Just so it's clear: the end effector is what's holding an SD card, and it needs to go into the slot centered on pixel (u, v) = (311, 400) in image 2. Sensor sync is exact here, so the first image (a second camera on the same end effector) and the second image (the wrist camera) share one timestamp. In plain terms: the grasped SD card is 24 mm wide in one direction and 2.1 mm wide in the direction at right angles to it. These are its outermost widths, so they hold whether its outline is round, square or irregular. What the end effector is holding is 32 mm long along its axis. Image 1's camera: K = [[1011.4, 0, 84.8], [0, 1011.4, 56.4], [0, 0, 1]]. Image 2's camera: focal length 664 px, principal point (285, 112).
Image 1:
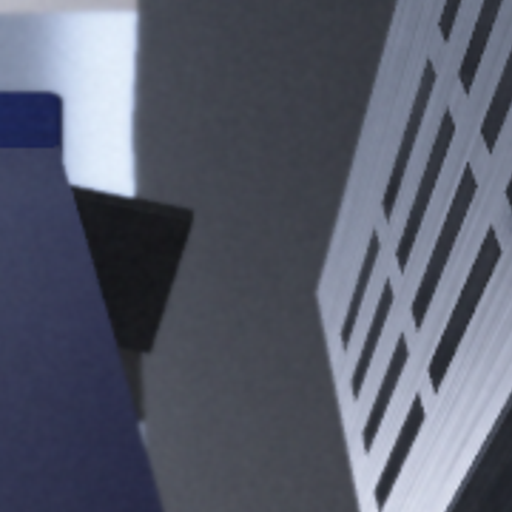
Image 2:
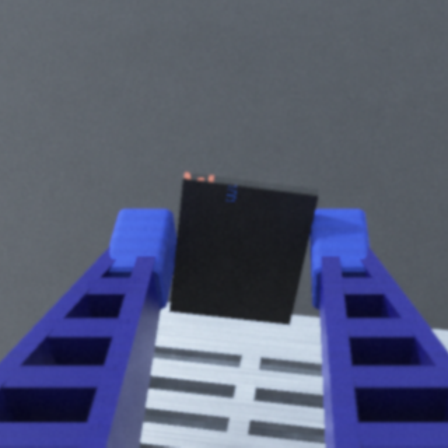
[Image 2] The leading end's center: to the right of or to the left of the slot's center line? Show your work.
Leading end at (230, 315), slot at (311, 400)
Gap along the axis ≈ 26.9 mm
Pushed straight in, it lands at (235, 392)
Its miss has a component of 75.0 px left
Scale that way ≈ 4.53 px/mm
Offset = 75.0 / 4.53 = 16.6 mm
Answer: left

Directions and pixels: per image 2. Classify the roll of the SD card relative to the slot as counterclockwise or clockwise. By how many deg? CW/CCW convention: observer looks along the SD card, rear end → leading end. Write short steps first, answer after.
Across its leading end, its midline runs from (169, 308) to (289, 322)
Matched to the slot, that would run from (171, 303) to (289, 327)
So it's rolled about 7° counterclockwise
Answer: 7 degrees counterclockwise

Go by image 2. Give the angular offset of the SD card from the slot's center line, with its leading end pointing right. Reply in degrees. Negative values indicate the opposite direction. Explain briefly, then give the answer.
Leading end at (230, 315)
30 mm back along its center line: (250, 192)
If it were straight, that would be at (221, 204)
The difference has a component of 27.8 px right
At about 5.72 px/mm, that's 27.8 / 5.72 = 4.9 mm
Its rear end leans asin(4.9 / 30) = 9° that way, so its leading end points left
Answer: -9

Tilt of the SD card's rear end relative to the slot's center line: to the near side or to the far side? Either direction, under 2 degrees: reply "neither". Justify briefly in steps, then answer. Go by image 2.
Leading end at (230, 315)
30 mm back along its center line: (250, 192)
If it were straight, that would be at (221, 204)
The difference has a component of 13.5 px to the far side
At about 3.9 px/mm, that's 13.5 / 3.9 = 3.5 mm
Its rear end leans asin(3.5 / 30) = 7° that way, so its leading end points to the near side
Answer: far side

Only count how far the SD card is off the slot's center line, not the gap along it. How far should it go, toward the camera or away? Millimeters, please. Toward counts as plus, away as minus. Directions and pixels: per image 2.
+2.3 mm

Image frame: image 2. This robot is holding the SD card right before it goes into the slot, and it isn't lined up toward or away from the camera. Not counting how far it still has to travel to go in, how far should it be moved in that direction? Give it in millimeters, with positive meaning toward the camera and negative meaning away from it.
+2.3 mm
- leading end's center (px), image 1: (171, 285)
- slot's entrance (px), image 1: (423, 196)
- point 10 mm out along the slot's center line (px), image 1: (333, 195)
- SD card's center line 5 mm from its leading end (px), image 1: (131, 277)
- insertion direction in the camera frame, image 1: [1.00, 0.01, 0.00]
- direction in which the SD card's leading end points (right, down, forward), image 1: [0.98, 0.20, 0.00]
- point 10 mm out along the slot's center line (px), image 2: (312, 373)
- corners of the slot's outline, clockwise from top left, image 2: (255, 387), (368, 399), (368, 414), (253, 400)
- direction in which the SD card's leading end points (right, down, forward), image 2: [-0.16, 0.87, 0.47]
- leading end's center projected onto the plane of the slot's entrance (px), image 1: (391, 286)
